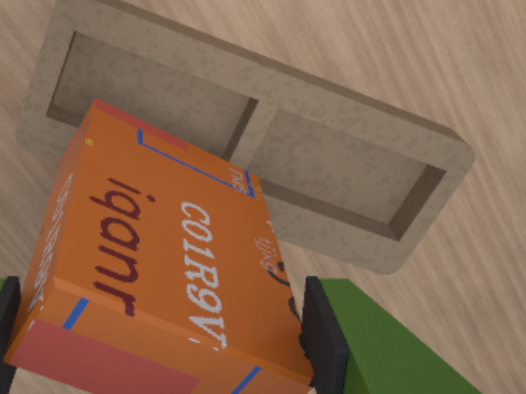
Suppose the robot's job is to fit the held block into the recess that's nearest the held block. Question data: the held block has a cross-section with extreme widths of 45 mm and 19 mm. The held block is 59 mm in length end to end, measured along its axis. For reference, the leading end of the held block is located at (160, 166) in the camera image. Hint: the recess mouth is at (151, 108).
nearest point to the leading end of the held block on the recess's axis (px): (148, 134)
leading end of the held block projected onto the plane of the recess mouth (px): (162, 137)
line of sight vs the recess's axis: 23 degrees

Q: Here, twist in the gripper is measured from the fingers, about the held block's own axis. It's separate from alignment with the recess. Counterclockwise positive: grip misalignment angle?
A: -29°
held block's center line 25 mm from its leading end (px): (161, 230)

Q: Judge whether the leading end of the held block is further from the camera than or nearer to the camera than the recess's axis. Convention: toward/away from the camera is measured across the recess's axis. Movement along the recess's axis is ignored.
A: further

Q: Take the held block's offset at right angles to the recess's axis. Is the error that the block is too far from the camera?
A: Yes

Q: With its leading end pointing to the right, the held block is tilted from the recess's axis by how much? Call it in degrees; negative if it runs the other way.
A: -2

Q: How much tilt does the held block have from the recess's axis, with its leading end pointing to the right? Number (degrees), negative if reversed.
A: -2

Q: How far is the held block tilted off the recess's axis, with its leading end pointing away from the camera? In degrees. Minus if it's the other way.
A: -3
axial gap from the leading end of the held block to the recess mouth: 16.0 mm

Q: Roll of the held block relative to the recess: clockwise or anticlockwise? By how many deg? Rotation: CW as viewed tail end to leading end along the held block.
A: clockwise, 8 degrees
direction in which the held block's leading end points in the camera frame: [-0.01, -0.44, 0.90]
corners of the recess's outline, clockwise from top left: (74, 30), (259, 100), (220, 178), (45, 116)
